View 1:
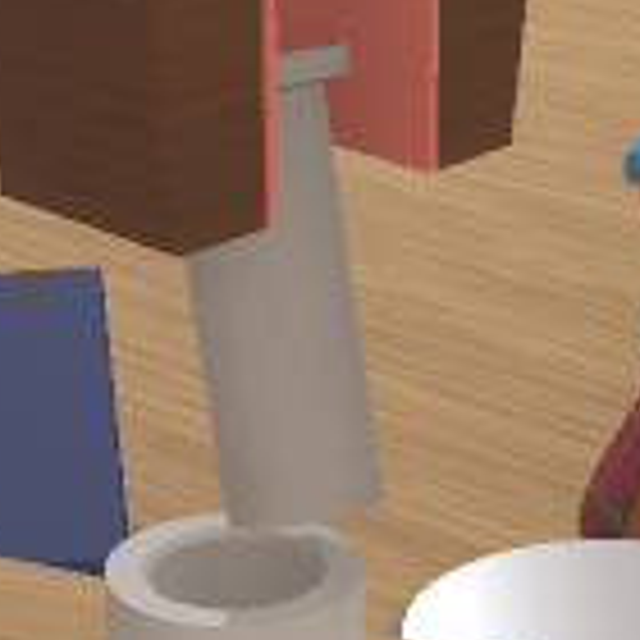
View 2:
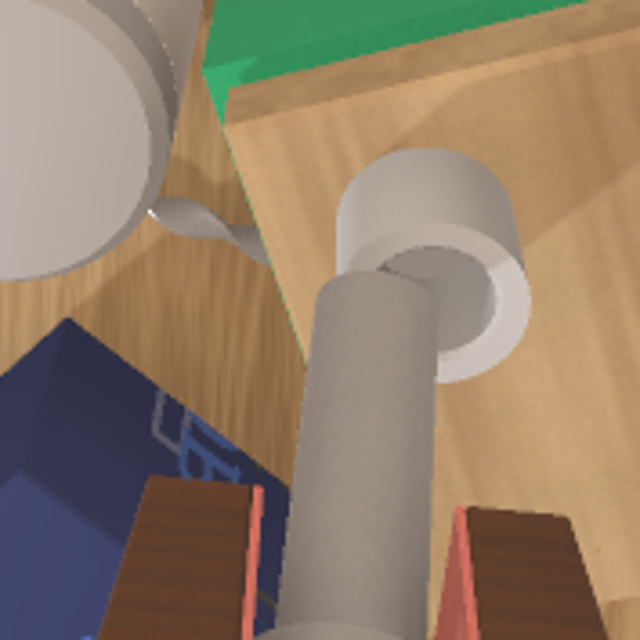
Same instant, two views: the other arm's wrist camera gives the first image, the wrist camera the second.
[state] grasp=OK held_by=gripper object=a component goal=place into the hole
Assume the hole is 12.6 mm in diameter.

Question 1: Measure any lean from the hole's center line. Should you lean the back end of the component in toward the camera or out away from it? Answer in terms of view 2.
toward
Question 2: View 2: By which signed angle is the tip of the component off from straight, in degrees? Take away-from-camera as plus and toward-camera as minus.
-16°
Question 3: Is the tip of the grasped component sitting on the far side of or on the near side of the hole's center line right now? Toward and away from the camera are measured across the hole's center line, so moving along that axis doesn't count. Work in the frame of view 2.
Near side
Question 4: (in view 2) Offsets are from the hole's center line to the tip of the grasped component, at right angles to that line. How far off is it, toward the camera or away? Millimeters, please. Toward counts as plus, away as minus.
+2.6 mm
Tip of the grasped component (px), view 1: (306, 509)
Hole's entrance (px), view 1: (233, 567)
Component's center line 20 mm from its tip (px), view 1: (263, 240)
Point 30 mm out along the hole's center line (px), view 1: (227, 175)
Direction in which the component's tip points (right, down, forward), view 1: [0.18, 0.96, 0.22]
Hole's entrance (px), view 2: (433, 305)
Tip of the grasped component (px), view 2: (376, 309)
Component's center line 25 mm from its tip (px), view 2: (354, 591)
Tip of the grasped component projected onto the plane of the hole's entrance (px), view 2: (375, 285)
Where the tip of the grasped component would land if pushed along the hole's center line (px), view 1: (306, 550)
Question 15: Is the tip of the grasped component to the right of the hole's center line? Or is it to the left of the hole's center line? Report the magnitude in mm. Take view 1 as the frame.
Right, 5.4 mm
